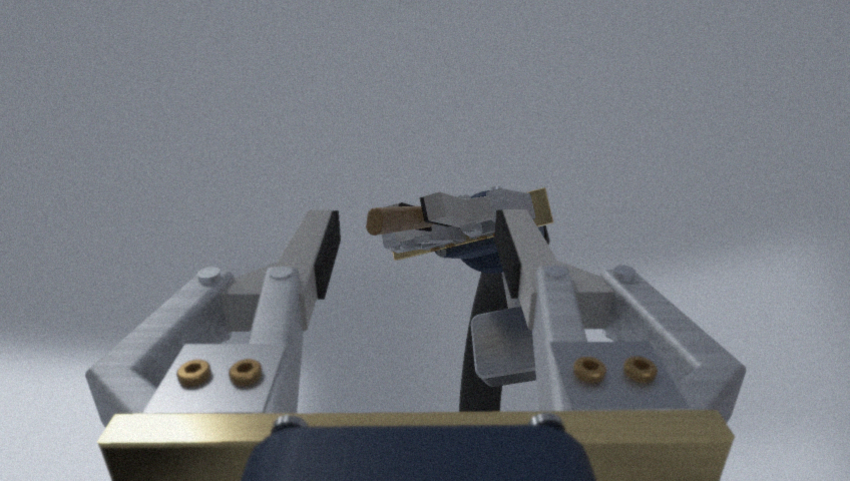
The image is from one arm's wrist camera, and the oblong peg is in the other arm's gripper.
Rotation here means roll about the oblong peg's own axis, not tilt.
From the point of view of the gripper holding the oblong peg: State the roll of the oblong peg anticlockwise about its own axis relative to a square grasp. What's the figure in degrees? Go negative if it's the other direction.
+23
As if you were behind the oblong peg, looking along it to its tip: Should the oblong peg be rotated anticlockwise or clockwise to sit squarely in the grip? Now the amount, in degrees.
23 degrees clockwise
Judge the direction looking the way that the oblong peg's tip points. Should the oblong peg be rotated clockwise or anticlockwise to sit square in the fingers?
clockwise
